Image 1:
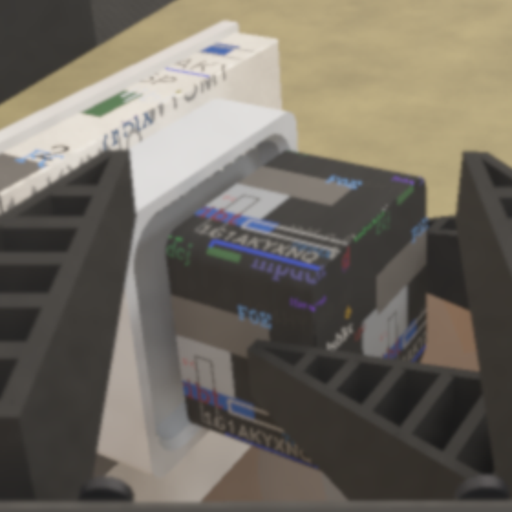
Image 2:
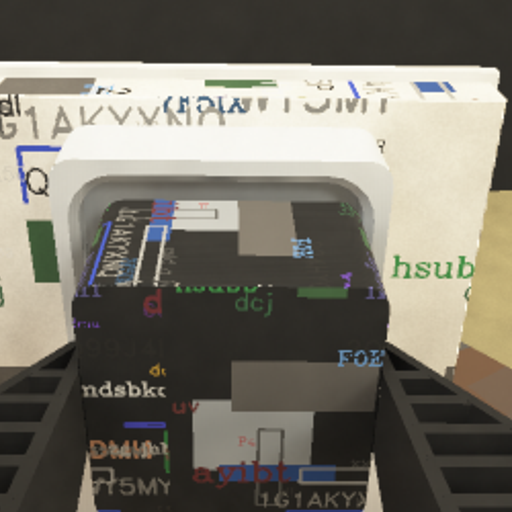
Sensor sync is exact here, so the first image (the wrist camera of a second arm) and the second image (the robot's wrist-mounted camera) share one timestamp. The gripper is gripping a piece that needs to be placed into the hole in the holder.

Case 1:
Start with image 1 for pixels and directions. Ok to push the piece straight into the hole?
Yes. It's lined up and straight, so push it straight in.
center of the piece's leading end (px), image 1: x=242, y=282
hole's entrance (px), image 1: x=227, y=288
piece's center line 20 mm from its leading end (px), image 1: x=312, y=302
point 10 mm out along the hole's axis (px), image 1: x=262, y=298
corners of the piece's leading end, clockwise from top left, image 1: x=161, y=235, x=293, y=143, x=304, y=318, x=188, y=431
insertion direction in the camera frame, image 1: [-0.87, -0.20, 0.46]
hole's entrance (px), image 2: x=222, y=313
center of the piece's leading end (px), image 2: x=231, y=315
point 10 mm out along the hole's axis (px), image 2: x=222, y=336
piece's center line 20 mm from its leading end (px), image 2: x=231, y=364
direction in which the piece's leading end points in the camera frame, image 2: [-0.02, -0.55, 0.83]
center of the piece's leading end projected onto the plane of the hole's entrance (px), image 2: x=231, y=308
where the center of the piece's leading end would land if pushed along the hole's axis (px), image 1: x=232, y=279
